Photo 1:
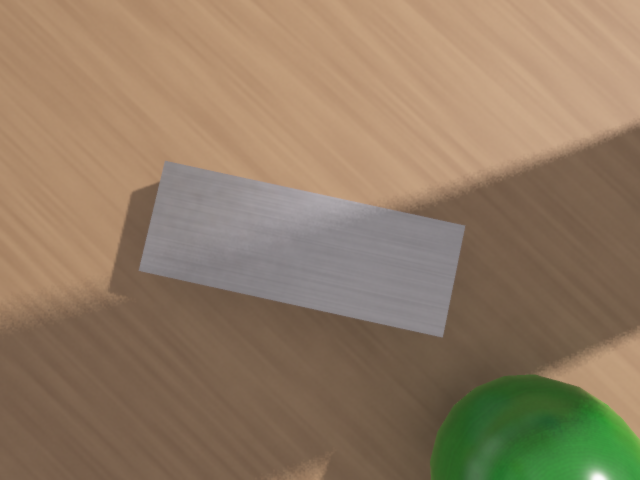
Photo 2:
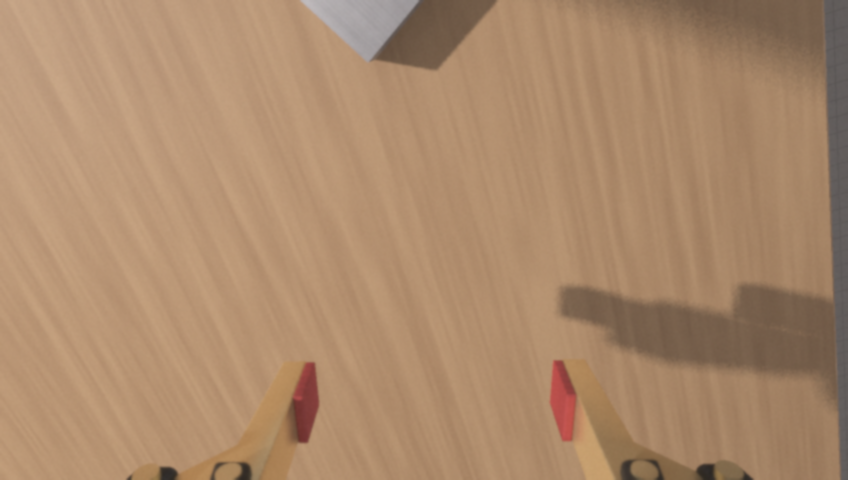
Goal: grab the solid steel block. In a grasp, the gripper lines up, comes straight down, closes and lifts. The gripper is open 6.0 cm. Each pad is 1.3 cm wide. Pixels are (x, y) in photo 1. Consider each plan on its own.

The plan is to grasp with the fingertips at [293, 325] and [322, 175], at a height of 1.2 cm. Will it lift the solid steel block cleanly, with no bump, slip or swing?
Yes.

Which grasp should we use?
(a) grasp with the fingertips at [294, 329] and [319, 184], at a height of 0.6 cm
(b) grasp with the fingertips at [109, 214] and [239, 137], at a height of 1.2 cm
(a)

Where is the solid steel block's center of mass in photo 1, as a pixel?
[303, 249]

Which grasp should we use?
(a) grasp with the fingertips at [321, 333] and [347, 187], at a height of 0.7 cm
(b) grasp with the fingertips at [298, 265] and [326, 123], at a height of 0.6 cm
(a)

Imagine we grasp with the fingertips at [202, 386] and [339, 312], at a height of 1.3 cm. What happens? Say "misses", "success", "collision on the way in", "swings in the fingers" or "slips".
collision on the way in

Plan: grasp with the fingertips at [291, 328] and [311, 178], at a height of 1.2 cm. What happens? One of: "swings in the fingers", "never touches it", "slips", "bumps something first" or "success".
success

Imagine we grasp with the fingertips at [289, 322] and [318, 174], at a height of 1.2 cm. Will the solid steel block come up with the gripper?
Yes

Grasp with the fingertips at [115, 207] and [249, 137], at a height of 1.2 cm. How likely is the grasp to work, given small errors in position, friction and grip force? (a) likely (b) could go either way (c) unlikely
c

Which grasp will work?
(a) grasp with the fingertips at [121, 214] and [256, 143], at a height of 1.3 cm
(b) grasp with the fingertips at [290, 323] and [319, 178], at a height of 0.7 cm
(b)
